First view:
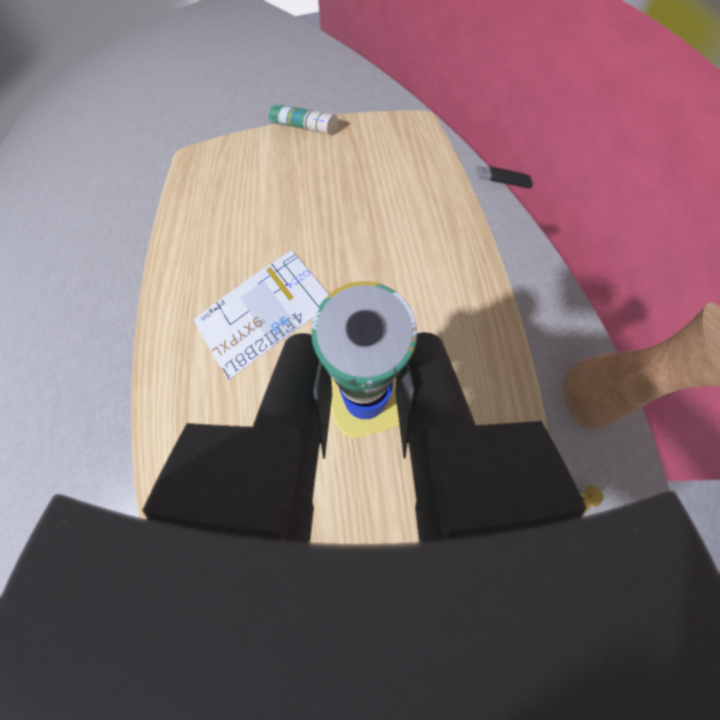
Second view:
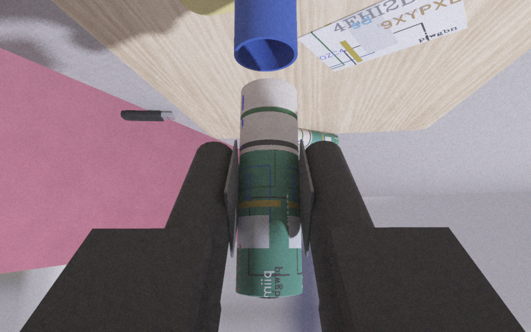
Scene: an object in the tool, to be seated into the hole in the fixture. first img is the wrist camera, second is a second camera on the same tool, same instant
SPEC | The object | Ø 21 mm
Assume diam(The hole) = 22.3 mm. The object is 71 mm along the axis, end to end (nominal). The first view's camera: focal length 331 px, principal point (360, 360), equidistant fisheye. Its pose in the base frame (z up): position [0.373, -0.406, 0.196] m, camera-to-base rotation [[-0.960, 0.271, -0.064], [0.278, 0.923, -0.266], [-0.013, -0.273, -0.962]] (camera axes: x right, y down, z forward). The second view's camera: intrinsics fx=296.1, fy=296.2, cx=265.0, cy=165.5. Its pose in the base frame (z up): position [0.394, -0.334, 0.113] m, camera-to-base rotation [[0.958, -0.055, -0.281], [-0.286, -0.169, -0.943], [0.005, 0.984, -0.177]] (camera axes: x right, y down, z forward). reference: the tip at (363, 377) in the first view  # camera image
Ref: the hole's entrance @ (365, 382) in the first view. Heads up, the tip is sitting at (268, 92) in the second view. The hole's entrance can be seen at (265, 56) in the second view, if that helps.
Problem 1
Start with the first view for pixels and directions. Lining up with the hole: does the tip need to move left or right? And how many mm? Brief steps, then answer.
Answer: Tip at (363, 377), hole at (365, 382)
Gap along the axis ≈ 15.7 mm
Pushed straight in, it lands at (363, 384)
Its miss has a component of 2.4 px left
Scale that way ≈ 2.22 px/mm
Offset = 2.4 / 2.22 = 1.1 mm
Answer: Right, 1.1 mm
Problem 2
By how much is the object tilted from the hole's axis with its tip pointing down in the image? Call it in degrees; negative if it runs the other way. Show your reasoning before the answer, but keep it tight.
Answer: Tip at (363, 377)
50 mm back along its center line: (363, 350)
If it were straight, that would be at (362, 334)
The difference has a component of 16.6 px down in the image
At about 3.69 px/mm, that's 16.6 / 3.69 = 4.5 mm
Its rear end leans asin(4.5 / 50) = 5° that way, so its tip points up in the image
Answer: -5
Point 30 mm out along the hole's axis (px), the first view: (366, 365)
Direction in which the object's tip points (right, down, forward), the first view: [0.01, 0.19, 0.98]
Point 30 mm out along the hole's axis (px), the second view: (266, 130)
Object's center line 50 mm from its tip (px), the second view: (269, 227)
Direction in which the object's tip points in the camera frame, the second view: [0.00, -0.96, 0.27]
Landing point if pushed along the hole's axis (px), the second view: (268, 54)
